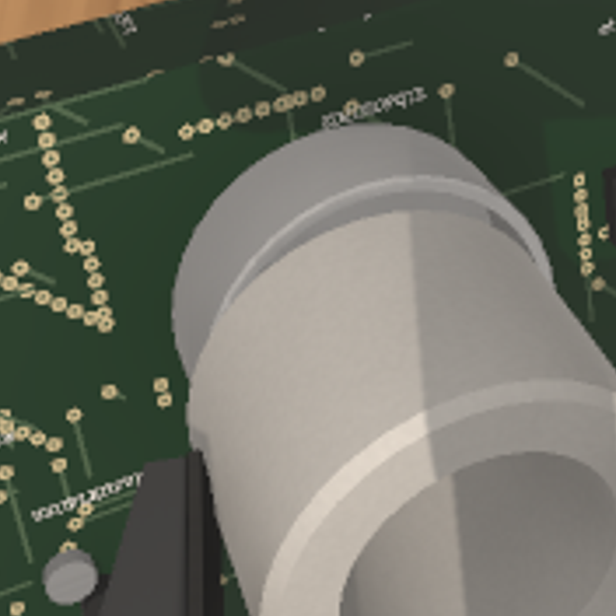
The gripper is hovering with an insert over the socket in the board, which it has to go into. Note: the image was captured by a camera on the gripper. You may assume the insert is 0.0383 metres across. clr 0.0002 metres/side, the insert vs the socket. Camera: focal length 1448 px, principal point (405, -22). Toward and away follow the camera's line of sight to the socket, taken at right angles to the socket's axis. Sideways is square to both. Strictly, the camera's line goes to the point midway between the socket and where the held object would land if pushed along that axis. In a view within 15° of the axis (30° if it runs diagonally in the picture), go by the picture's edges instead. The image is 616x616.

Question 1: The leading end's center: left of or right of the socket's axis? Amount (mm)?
left, 2.4 mm
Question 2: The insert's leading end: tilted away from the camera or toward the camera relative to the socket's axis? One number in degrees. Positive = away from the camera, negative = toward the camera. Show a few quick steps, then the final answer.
Leading end at (377, 375)
20 mm back along its center line: (455, 522)
If it were straight, that would be at (459, 503)
The difference has a component of 14.1 px away from the camera
At about 8.43 px/mm, that's 14.1 / 8.43 = 1.7 mm
Its back end leans asin(1.7 / 20) = 5° that way, so its leading end points toward the camera
Final answer: -5
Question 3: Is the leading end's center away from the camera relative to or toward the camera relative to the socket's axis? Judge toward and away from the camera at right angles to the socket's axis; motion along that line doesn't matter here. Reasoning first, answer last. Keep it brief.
Leading end at (377, 375), socket at (388, 349)
Gap along the axis ≈ 13.7 mm
Pushed straight in, it lands at (332, 305)
Its miss has a component of 68.5 px toward the camera
Scale that way ≈ 7.35 px/mm
Offset = 68.5 / 7.35 = 9.3 mm
Final answer: toward
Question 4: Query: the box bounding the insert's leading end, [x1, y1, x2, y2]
[187, 210, 550, 526]
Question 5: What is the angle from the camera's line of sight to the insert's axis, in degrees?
45°
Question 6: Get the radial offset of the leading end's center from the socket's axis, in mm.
9.6 mm
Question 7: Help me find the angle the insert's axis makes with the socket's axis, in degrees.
6°
